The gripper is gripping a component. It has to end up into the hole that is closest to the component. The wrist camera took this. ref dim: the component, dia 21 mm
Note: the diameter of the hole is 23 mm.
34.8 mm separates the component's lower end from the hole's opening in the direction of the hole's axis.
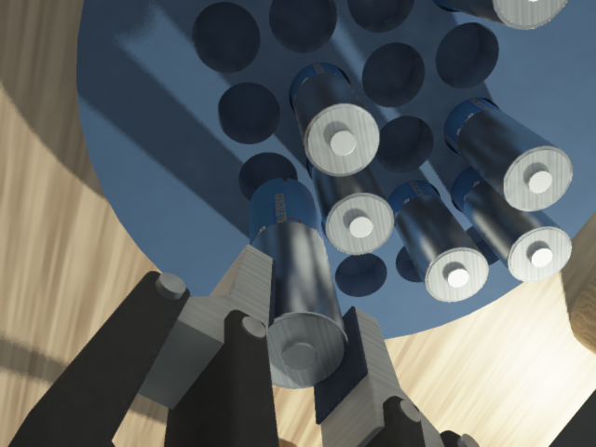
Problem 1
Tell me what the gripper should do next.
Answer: Shift the component 4.1 mm to the left and 4.9 mm away from the viewer. Then guide it straight in.
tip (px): [282, 207]
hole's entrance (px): [268, 180]
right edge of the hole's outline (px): [297, 177]
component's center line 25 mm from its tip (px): [286, 245]
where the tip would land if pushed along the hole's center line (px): [277, 167]
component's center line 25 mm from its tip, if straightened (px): [286, 245]
